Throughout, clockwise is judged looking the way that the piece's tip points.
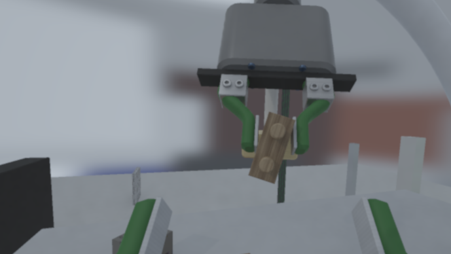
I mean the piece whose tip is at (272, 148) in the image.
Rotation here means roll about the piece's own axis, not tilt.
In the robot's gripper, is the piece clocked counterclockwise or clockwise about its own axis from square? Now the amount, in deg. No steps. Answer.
16° counterclockwise
